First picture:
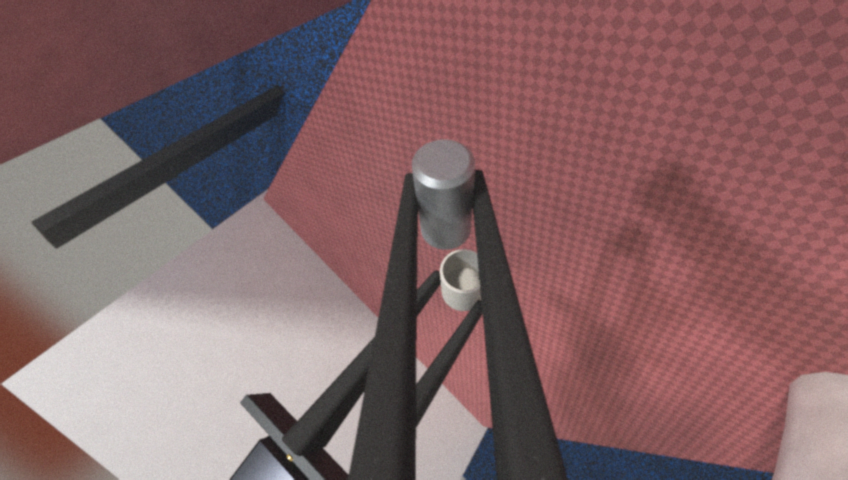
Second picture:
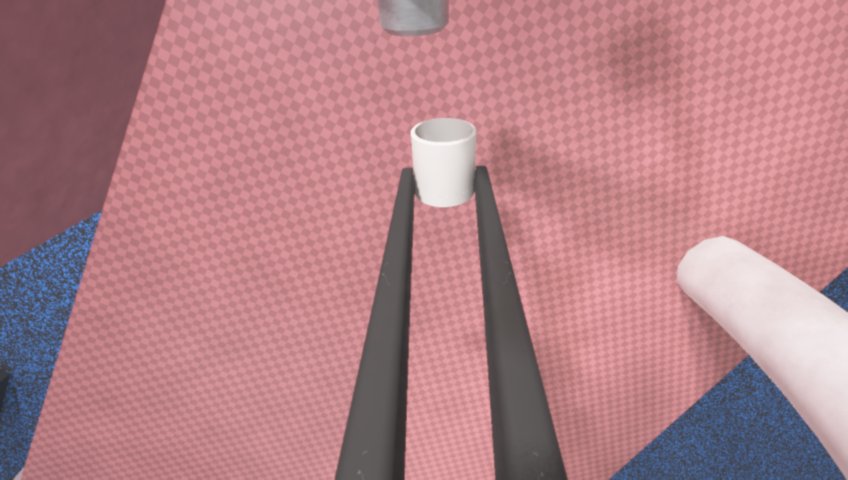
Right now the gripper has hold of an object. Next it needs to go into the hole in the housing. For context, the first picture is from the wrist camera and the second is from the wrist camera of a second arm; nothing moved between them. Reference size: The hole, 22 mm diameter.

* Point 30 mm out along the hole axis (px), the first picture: [465, 241]
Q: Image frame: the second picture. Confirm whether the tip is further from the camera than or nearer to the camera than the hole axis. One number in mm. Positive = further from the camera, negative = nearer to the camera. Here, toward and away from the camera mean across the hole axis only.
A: -3
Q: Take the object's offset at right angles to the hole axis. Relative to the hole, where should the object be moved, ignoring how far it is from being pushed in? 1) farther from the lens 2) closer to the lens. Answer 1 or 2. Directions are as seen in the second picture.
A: 1
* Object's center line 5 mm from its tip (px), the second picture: [413, 12]
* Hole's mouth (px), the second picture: [443, 130]
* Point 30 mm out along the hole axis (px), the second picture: [441, 43]
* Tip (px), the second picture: [414, 30]
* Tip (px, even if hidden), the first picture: [446, 229]
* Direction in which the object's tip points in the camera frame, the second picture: [0.05, 0.79, 0.61]
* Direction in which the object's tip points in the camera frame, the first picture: [0.07, 0.49, 0.87]
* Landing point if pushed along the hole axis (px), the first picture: [447, 264]
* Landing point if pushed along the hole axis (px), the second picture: [420, 133]
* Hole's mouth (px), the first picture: [464, 270]
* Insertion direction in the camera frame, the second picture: [0.05, 0.79, 0.61]
